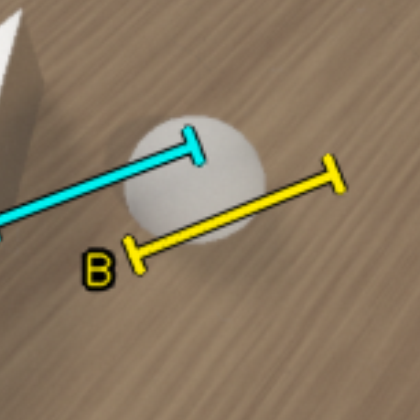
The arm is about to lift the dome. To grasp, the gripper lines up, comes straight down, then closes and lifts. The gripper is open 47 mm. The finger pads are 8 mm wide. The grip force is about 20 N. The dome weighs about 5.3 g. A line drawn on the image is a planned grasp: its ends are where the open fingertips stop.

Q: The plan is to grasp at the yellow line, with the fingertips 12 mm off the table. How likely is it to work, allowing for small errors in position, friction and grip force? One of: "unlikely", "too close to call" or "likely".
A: unlikely
